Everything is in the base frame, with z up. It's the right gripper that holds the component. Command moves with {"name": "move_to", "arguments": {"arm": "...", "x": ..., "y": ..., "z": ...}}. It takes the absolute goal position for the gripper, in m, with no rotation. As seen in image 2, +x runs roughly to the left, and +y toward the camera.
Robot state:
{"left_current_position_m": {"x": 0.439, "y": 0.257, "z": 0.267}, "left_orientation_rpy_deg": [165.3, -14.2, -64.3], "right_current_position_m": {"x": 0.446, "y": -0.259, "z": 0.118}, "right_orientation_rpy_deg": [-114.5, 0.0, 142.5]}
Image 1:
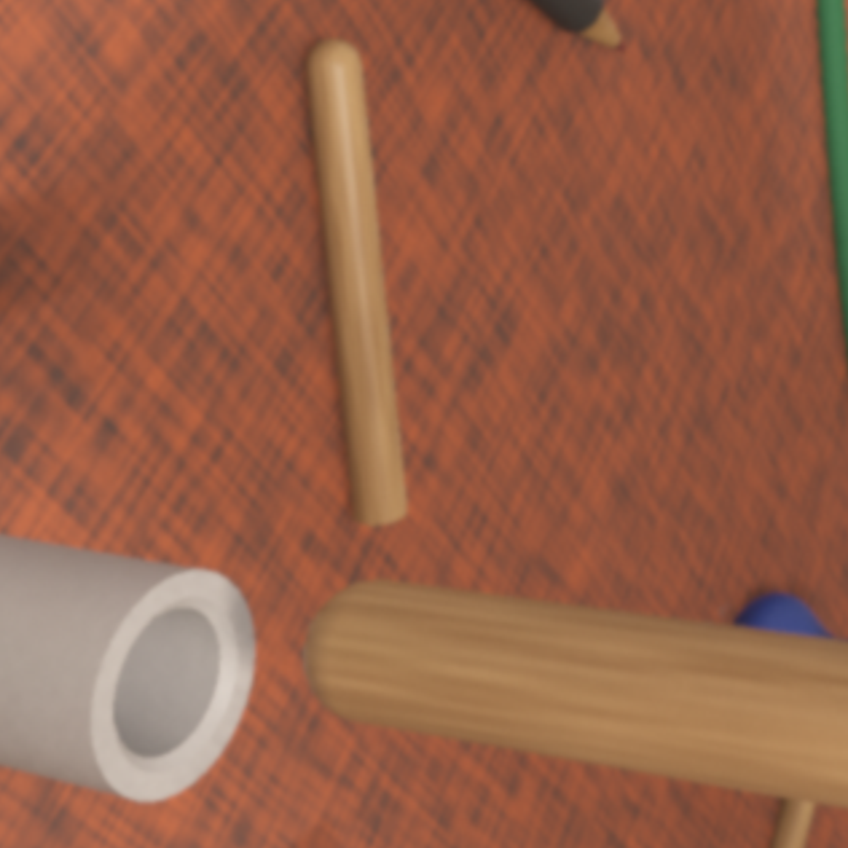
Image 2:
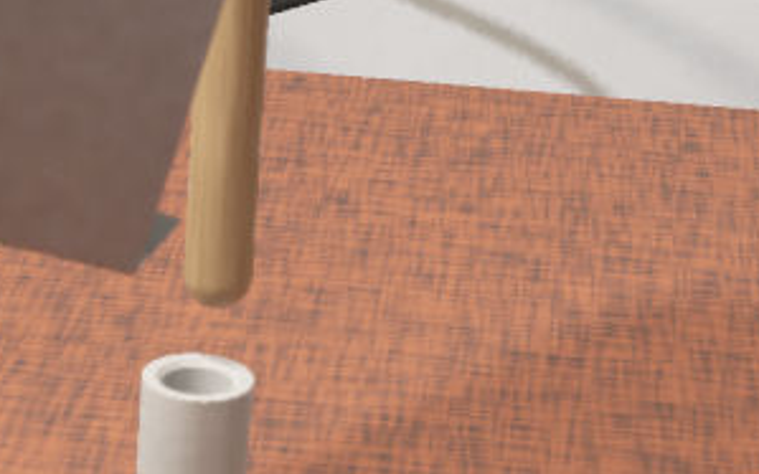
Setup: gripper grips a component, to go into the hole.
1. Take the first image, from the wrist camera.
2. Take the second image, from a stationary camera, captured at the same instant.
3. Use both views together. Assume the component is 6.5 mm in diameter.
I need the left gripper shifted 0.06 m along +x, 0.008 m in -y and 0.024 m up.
{"name": "move_to", "arguments": {"arm": "left", "x": 0.499, "y": 0.249, "z": 0.291}}
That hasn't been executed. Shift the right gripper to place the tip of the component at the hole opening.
{"name": "move_to", "arguments": {"arm": "right", "x": 0.447, "y": -0.255, "z": 0.112}}
